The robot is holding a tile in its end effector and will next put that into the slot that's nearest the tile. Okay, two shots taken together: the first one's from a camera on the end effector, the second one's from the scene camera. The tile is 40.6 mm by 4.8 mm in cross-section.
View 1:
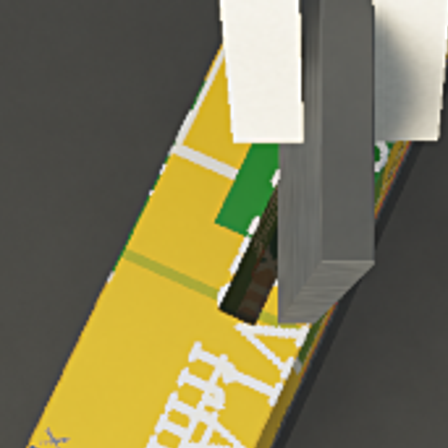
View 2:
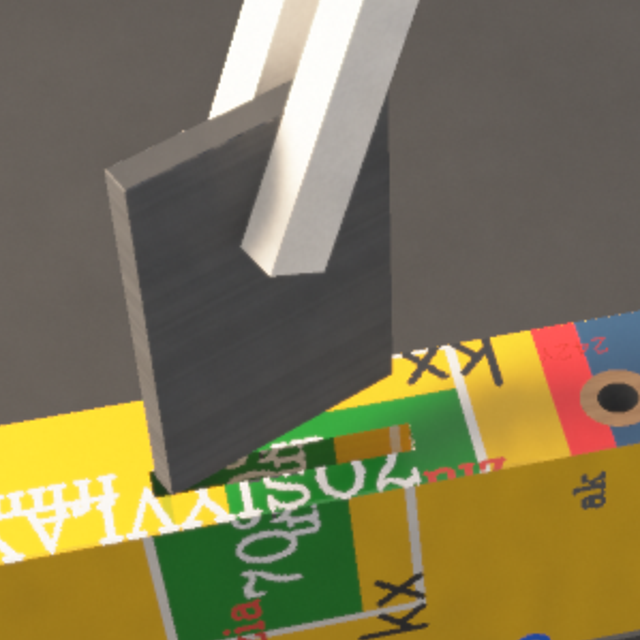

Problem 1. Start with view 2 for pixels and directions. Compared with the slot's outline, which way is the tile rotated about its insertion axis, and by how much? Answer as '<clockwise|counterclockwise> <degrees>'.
counterclockwise 24
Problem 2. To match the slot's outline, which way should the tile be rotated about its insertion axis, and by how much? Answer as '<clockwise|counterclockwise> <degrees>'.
clockwise 24
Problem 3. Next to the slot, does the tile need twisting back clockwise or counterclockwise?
clockwise
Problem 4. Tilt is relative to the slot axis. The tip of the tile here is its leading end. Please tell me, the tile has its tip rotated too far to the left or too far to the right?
Too far to the left.
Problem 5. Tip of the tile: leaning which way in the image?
Left
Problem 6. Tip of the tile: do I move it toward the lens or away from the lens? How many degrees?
Toward the lens, 5°
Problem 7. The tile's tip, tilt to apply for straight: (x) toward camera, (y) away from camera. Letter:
x
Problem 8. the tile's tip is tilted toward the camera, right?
no
